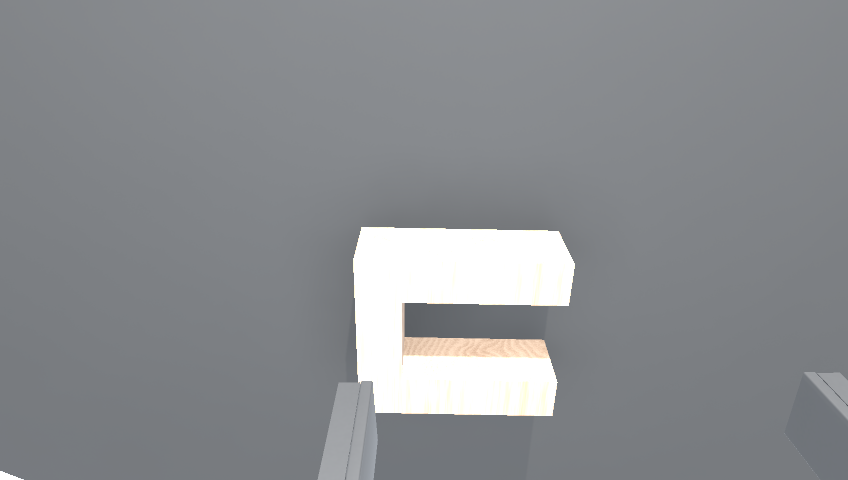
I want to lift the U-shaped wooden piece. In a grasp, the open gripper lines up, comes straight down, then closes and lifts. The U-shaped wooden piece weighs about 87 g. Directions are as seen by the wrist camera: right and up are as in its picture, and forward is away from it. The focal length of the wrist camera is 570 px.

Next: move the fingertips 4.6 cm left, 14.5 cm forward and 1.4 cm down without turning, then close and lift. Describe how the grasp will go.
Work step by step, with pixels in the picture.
Open fingertips: [303, 348] and [489, 344]
Their height above the table: 2.3 cm
Way in: clear.
The fingers overlap it by 1.0 cm from their tips.
Width at the pads: 1.9 cm
Once gripped, the pads press on it head-on.
Weight: about 87 g
Center of mass: [443, 322], 3.1 cm horizontally from the middle of where it's gripped
The pads can hold that.
Answer: It's held firmly, and lifts cleanly.

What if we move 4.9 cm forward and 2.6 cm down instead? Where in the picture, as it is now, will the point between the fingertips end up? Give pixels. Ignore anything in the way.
[537, 445]

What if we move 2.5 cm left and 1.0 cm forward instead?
[457, 393]

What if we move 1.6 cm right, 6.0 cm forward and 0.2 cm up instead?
[579, 343]

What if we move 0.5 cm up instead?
[582, 382]

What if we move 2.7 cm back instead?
[630, 456]

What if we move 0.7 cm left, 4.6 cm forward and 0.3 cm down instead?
[514, 371]

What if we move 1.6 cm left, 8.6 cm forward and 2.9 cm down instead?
[471, 417]
